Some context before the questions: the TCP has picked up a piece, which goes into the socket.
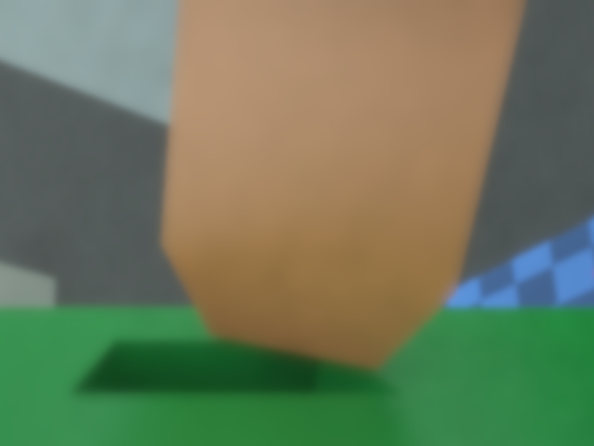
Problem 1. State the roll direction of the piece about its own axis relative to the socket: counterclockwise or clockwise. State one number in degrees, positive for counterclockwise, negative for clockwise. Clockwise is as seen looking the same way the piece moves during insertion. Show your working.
Across its tip, its midline runs from (219, 326) to (380, 358)
Matched to the socket, that would run from (216, 341) to (379, 342)
So it's rolled about 28° clockwise
Answer: -28
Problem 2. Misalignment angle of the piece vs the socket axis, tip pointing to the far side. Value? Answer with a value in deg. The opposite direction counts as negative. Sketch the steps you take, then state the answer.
Tip at (297, 341)
10 mm back along its center line: (330, 125)
If it were straight, that would be at (332, 128)
The difference has a component of 3.7 px to the far side
At about 6.43 px/mm, that's 3.7 / 6.43 = 0.6 mm
Its back end leans asin(0.6 / 10) = 3° that way, so its tip points to the near side
Answer: -3
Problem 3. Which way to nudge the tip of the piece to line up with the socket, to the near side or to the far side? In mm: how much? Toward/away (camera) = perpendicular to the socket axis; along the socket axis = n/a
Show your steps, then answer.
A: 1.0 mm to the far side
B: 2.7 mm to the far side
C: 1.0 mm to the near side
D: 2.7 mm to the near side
Tip at (297, 341), socket at (227, 366)
Gap along the axis ≈ 0.3 mm
Pushed straight in, it lands at (296, 346)
Its miss has a component of 26.9 px to the far side
Scale that way ≈ 9.86 px/mm
Offset = 26.9 / 9.86 = 2.7 mm
Answer: D
